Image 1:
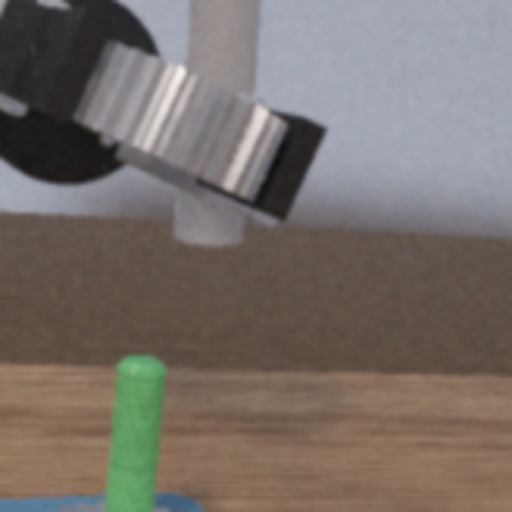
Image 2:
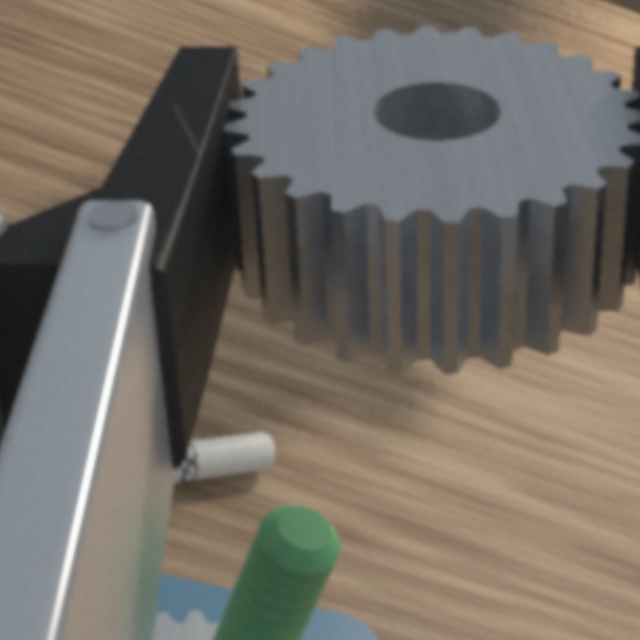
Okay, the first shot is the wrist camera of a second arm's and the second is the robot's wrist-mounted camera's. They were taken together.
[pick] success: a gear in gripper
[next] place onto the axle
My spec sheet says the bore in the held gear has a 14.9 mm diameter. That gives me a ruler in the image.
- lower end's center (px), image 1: (156, 157)
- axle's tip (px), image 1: (143, 360)
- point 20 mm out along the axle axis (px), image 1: (150, 278)
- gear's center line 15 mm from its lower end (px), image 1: (183, 98)
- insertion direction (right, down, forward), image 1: [-0.09, 0.98, 0.17]
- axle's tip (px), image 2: (304, 527)
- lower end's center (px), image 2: (437, 247)
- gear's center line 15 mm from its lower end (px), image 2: (437, 139)
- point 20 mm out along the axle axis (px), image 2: (351, 418)
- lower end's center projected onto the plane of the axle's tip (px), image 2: (313, 529)
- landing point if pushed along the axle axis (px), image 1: (137, 360)
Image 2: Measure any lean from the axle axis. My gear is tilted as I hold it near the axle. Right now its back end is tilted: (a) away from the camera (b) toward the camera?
b
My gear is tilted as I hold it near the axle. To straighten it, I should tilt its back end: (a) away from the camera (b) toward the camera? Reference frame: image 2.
a
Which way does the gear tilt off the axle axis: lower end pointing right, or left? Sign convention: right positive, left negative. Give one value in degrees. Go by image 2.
19.8
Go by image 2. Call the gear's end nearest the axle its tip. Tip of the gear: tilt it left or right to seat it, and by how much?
Left by 19.8°
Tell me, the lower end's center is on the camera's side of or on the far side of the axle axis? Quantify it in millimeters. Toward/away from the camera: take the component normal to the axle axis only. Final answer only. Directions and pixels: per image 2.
far side, 0.5 mm
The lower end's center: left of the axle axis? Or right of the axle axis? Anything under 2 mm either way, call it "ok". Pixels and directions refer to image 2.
ok
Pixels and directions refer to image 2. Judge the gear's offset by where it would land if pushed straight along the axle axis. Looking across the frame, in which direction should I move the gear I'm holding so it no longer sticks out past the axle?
To the left.
